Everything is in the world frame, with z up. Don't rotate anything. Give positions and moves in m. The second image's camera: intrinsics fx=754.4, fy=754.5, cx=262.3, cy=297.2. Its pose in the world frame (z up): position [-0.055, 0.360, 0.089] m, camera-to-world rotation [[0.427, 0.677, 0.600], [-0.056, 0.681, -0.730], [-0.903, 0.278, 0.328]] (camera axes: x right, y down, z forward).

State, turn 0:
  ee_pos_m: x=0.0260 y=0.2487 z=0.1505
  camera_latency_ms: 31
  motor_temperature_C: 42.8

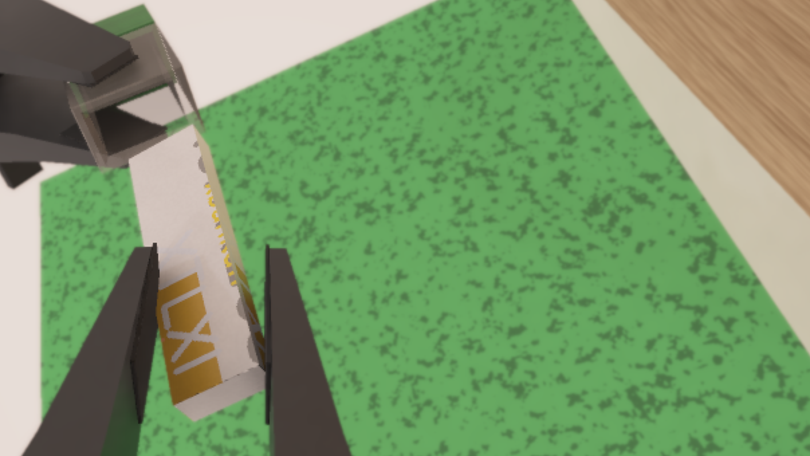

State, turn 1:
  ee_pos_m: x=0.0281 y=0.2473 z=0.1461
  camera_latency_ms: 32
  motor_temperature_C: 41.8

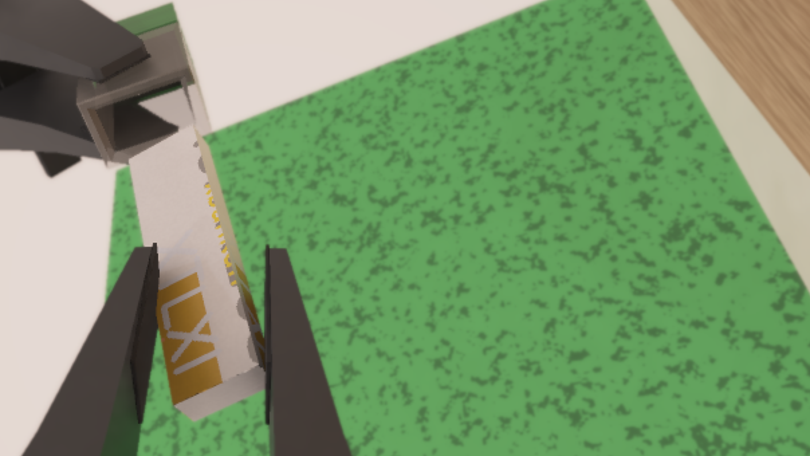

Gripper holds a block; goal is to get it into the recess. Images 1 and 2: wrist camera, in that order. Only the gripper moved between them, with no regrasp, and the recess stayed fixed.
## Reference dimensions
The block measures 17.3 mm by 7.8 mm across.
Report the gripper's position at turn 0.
x=0.0260 y=0.2487 z=0.1505

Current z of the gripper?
0.1461
